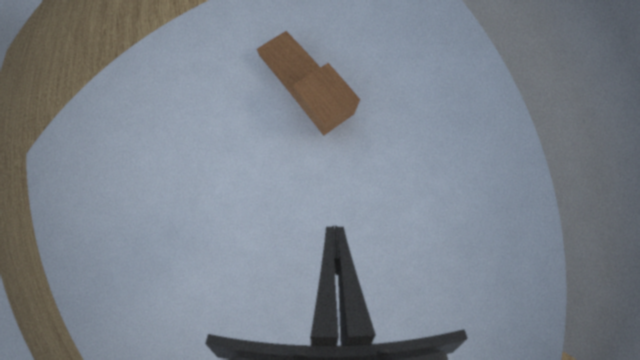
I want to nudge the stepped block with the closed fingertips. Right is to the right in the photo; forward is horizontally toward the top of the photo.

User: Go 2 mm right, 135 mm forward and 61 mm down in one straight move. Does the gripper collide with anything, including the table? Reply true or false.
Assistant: true
